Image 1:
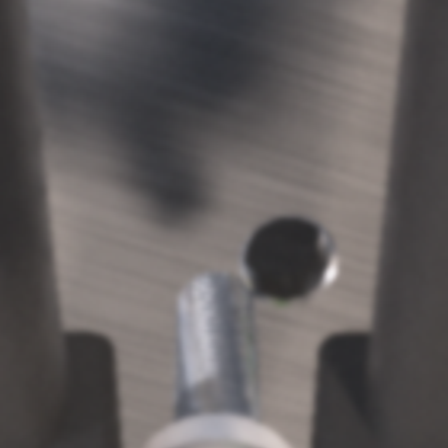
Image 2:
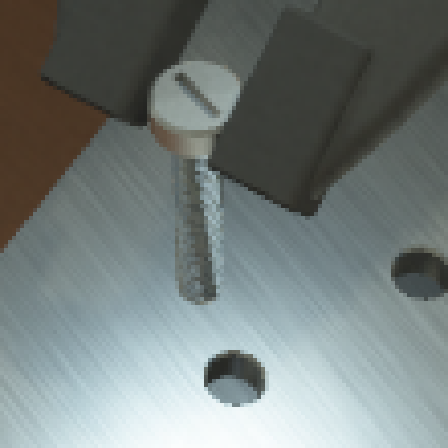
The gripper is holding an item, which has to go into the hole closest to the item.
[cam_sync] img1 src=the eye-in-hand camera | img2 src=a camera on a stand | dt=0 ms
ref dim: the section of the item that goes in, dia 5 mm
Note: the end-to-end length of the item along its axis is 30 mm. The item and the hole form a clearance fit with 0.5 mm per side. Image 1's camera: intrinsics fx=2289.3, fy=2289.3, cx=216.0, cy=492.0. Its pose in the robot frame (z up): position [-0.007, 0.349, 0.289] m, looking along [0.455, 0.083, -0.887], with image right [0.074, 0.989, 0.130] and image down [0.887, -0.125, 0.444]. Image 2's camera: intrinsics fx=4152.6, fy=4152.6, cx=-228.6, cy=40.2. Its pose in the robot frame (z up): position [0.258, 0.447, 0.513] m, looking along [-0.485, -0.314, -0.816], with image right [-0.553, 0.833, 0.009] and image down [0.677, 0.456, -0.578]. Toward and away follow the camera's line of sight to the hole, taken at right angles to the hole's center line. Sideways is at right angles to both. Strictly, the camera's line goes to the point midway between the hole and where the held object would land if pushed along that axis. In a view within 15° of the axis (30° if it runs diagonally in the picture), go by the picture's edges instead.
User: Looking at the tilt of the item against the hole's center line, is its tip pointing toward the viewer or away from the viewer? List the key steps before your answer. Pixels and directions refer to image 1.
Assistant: Tip at [216, 306]
20 mm back along its center line: [216, 440]
If it were straight, that would be at [264, 442]
The difference has a component of 17.3 px toward the viewer
At about 16.37 px/mm, that's 17.3 / 16.37 = 1.1 mm
Its rear end leans asin(1.1 / 20) = 3° that way, so its tip points away from the viewer
Answer: away
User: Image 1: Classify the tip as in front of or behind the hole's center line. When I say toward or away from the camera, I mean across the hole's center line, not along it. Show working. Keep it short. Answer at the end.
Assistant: Image 1: tip at [216, 306], hole at [288, 260]
Image 2: tip at [200, 286], hole at [235, 378]
Let g be the gap along the axis, d the offset away from image 1's camera, and s the offset to the right in image 1
s ≈ -5.4 mm
In image 1 it looks 0.7 mm out along the axis: 0.39 g + 0.92 d + 0.04 s = 0.7
In image 2 it looks 8.4 mm out along the axis: 0.52 g - 0.85 d - 0.06 s = 8.4
Solving: g = 10.1 mm, d = -3.3 mm
Answer: in front
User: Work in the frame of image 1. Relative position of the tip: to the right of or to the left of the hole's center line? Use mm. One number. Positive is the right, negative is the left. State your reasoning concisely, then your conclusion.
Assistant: Tip at [216, 306], hole at [288, 260]
Gap along the axis ≈ 10.2 mm
Pushed straight in, it lands at [196, 249]
Its miss has a component of 81.1 px to the left
Scale that way ≈ 15.01 px/mm
Offset = 81.1 / 15.01 = 5.4 mm
Answer: -5.4
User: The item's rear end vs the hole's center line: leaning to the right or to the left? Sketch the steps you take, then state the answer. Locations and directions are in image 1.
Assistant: Tip at [216, 306]
20 mm back along its center line: [216, 440]
If it were straight, that would be at [264, 442]
The difference has a component of 43.6 px to the left
At about 18.27 px/mm, that's 43.6 / 18.27 = 2.4 mm
Its rear end leans asin(2.4 / 20) = 7° that way, so its tip points to the right
Answer: left
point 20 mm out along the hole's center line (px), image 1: [341, 380]
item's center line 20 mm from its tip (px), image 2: [198, 163]
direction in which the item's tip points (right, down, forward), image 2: [0.09, 0.64, 0.76]
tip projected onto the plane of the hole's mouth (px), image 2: [191, 338]
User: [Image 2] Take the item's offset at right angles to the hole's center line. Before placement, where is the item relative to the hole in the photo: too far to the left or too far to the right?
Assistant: It's too far to the left.
